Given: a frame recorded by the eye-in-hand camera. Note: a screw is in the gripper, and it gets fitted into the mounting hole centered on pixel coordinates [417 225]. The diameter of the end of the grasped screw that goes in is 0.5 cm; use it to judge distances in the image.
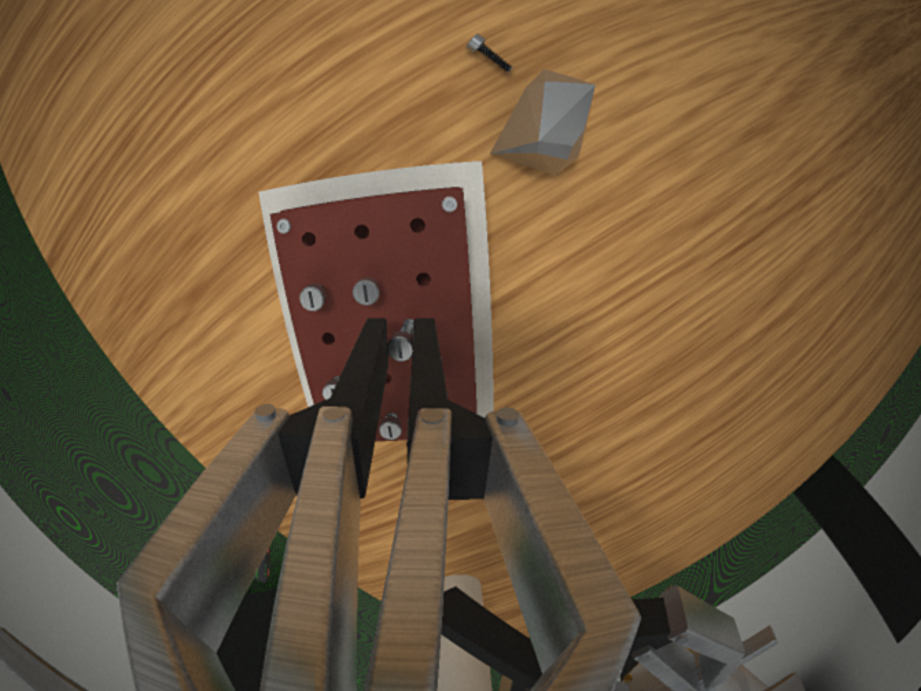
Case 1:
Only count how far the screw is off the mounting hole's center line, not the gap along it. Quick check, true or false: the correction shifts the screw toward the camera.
True
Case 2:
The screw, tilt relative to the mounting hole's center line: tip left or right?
Right
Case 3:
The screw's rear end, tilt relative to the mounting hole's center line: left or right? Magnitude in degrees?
6° left
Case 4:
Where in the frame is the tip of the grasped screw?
x=409, y=324
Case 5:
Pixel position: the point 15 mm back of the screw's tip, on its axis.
x=403, y=340
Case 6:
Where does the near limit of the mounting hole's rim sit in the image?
x=418, y=217
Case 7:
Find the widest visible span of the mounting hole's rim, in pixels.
16
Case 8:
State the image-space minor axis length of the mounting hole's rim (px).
15
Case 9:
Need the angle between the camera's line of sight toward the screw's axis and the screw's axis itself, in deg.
24
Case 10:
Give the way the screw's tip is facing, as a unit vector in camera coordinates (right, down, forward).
[0.11, -0.38, 0.92]
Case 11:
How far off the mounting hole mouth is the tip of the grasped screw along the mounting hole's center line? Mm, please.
Unclear from nearly end-on: roughly 0 to 3 mm. A look from the side would help.
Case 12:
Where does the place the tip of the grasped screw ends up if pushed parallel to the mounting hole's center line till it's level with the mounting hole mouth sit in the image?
x=409, y=323
